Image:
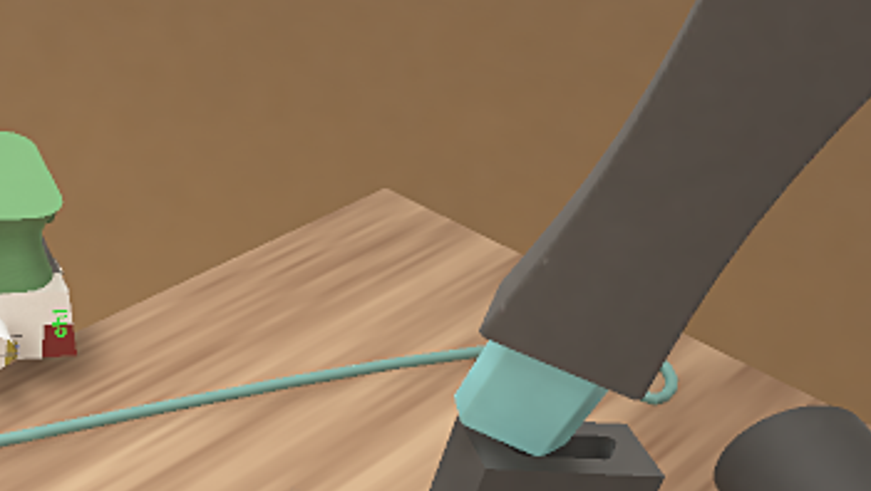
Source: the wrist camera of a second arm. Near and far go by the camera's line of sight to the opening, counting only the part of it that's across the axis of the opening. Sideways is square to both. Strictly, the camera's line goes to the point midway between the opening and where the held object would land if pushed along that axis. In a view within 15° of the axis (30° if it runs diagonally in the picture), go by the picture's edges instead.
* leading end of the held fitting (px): [504, 430]
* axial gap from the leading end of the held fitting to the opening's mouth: 1.0 mm
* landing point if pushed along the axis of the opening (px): [499, 443]
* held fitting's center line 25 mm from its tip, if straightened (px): [667, 27]
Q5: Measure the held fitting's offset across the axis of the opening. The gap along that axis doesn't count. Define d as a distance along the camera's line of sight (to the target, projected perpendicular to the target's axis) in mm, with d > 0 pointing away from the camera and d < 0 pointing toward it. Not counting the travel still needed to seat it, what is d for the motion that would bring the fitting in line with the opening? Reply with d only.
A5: 2.0
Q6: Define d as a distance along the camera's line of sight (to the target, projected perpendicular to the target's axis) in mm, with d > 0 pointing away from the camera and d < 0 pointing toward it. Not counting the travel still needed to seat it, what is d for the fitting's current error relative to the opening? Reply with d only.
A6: -2.0
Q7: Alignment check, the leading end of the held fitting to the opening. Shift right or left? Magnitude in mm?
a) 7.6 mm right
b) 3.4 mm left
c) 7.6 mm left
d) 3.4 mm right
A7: d
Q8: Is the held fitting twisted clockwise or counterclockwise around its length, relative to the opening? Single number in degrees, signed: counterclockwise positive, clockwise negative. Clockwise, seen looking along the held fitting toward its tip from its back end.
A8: -28
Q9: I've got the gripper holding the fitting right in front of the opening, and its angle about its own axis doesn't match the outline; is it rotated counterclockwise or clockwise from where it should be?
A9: It's rotated 28° clockwise from where it should be.
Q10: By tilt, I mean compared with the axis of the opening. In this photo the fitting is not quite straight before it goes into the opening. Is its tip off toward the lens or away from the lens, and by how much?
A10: Away from the lens, 17°
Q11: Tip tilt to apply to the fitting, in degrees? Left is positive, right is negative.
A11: -10°
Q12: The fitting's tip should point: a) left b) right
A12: b
